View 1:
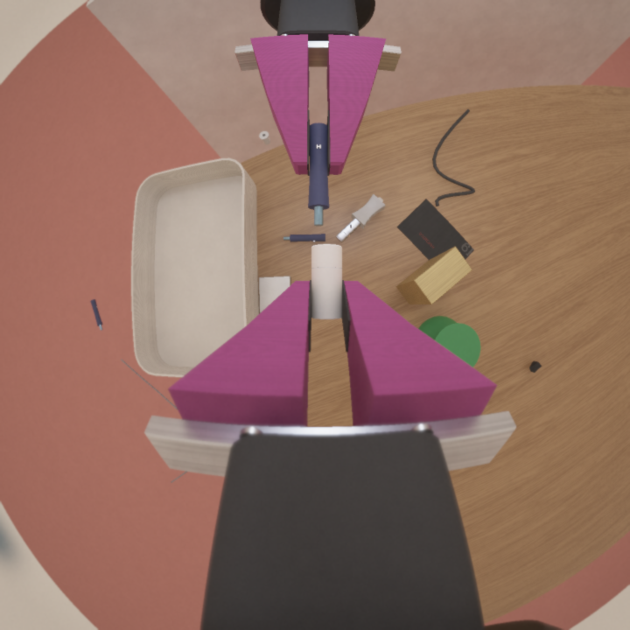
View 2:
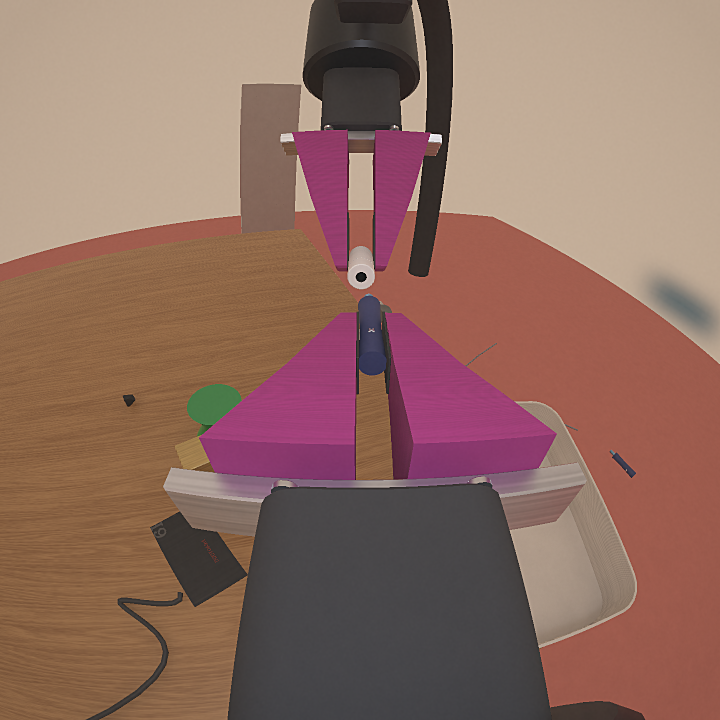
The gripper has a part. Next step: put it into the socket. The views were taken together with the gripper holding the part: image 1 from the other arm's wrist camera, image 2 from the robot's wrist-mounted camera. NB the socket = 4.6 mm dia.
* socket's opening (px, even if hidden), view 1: (326, 246)
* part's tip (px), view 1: (318, 225)
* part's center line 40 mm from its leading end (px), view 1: (318, 142)
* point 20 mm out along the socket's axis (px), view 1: (326, 199)
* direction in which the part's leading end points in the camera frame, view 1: [0.00, 1.00, 0.05]
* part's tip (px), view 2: (368, 297)
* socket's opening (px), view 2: (361, 277)
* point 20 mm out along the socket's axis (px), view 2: (361, 295)
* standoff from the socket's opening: 10.1 mm
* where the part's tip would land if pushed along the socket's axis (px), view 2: (368, 288)
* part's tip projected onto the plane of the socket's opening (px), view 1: (318, 248)
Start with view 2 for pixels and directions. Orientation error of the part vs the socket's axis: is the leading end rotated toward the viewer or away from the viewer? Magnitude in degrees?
0 degrees
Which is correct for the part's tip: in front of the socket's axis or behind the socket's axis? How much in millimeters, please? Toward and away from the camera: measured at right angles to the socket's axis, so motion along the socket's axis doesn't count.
behind, 5.7 mm
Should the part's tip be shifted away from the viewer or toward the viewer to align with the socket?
toward
